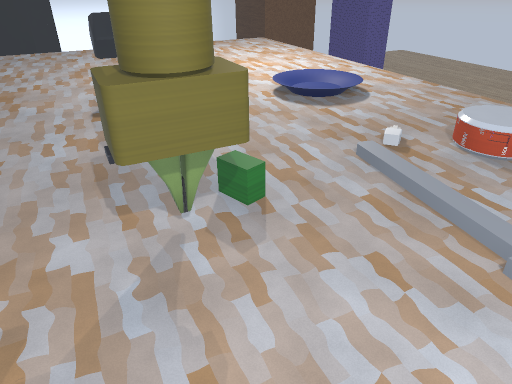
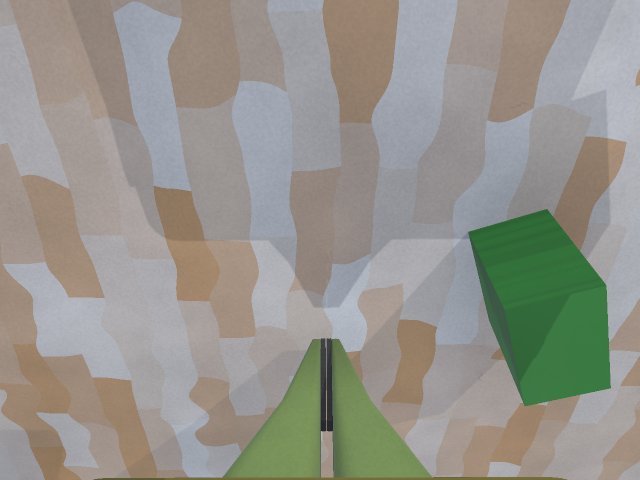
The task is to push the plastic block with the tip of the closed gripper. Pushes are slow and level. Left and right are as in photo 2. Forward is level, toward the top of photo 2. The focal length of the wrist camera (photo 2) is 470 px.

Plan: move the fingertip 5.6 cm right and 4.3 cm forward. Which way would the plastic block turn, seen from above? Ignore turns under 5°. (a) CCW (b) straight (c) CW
c

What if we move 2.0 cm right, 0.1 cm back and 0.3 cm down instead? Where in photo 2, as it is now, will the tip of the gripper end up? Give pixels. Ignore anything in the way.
(390, 339)
